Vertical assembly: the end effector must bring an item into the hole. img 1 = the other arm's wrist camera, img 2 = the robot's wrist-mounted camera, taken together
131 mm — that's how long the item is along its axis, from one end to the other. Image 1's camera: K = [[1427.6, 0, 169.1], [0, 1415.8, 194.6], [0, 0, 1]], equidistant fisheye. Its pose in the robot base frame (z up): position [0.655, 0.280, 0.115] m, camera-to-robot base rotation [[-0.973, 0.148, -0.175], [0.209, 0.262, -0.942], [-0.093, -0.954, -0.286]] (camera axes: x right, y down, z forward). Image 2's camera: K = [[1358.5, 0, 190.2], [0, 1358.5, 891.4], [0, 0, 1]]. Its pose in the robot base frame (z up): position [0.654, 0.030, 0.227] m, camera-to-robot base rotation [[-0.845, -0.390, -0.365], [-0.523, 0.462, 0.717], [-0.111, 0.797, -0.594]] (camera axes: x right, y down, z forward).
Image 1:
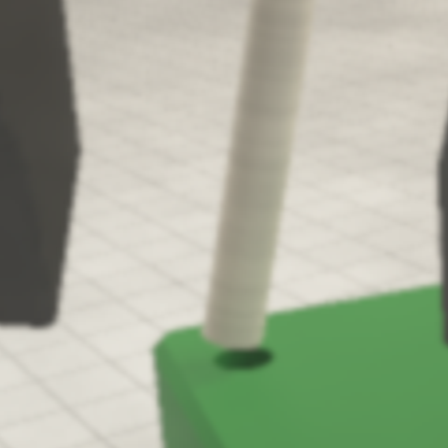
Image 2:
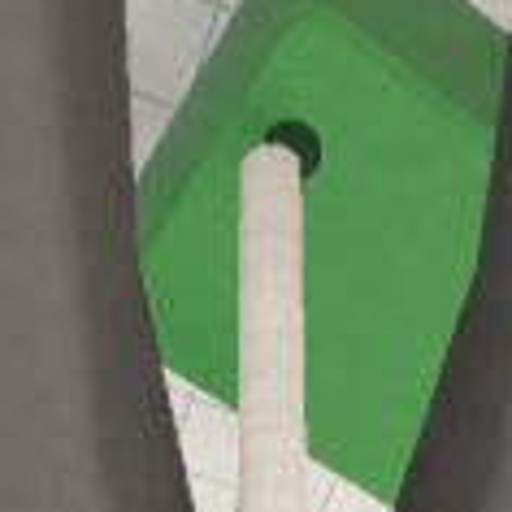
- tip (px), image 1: (232, 334)
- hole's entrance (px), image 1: (243, 358)
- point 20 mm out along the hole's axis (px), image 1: (232, 218)
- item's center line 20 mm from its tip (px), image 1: (253, 195)
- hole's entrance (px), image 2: (290, 151)
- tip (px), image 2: (270, 171)
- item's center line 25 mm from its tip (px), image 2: (270, 309)
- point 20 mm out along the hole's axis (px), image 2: (280, 227)
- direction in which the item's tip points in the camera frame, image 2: [0.02, -0.91, 0.42]
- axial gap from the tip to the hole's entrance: 4.5 mm
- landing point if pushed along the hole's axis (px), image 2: (272, 155)
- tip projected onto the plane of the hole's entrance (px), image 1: (234, 365)

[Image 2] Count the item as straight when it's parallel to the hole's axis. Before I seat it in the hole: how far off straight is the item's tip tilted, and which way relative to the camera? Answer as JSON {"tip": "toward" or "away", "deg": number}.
{"tip": "toward", "deg": 11.6}

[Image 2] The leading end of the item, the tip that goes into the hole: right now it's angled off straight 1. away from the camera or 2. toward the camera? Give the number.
2

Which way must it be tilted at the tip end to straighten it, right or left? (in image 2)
right

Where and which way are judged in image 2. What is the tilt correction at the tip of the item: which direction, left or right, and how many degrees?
Right, 6.2°

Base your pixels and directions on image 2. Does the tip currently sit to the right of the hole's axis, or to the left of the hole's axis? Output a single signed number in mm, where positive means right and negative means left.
-2.4

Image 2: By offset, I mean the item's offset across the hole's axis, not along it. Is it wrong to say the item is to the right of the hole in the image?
Yes

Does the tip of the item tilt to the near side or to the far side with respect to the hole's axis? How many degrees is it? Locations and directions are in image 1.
far side, 5.1 degrees
